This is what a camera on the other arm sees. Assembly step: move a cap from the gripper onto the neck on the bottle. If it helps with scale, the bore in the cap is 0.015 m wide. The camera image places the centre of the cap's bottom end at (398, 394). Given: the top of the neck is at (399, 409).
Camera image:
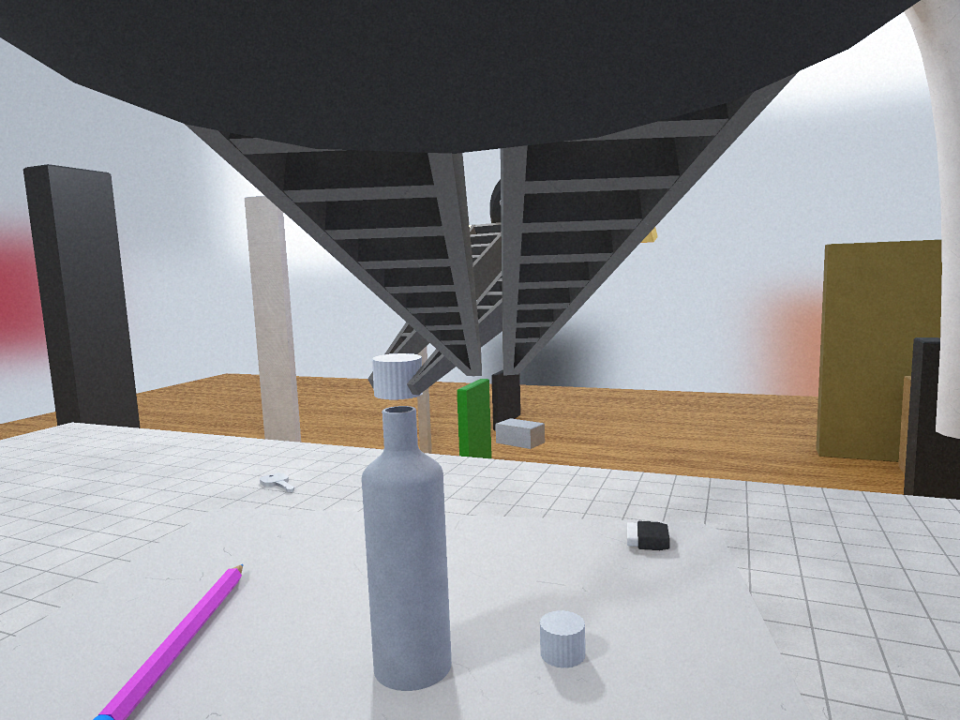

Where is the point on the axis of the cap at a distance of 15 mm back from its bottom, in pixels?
(397, 359)
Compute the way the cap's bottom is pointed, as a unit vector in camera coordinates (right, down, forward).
[0.02, 0.98, 0.18]
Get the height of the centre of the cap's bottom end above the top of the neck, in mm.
6.9 mm
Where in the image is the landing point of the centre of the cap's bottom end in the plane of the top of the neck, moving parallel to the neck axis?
(399, 409)
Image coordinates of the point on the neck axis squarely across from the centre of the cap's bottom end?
(398, 393)
